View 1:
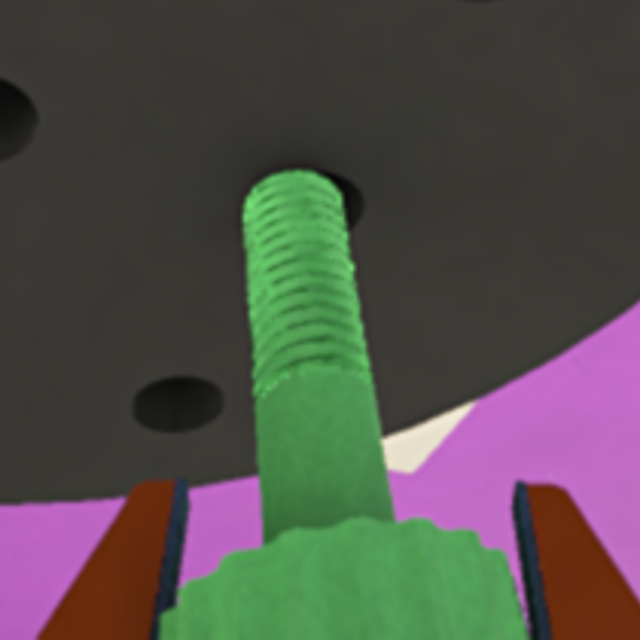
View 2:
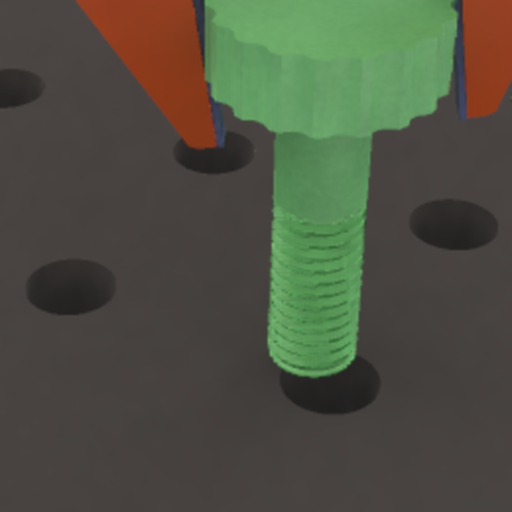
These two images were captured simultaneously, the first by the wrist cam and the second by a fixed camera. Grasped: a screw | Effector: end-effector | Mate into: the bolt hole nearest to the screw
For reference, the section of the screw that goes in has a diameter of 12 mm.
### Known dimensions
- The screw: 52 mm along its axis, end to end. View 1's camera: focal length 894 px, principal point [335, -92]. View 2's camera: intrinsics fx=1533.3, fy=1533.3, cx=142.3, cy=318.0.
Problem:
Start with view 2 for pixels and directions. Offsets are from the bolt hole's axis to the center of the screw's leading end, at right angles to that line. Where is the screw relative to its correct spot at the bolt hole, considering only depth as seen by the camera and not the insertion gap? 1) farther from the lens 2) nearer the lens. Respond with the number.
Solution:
1
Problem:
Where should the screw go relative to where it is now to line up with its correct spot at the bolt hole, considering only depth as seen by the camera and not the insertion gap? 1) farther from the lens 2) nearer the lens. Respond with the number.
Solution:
2
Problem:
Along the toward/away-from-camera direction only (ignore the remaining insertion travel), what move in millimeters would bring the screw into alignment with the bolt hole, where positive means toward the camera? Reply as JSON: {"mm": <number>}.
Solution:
{"mm": 3.7}
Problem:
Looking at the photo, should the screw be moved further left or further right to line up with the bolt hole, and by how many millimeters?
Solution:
Further right, 2.7 mm
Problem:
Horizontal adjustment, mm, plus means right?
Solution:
2.7 mm
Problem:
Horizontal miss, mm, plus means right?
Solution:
-2.7 mm
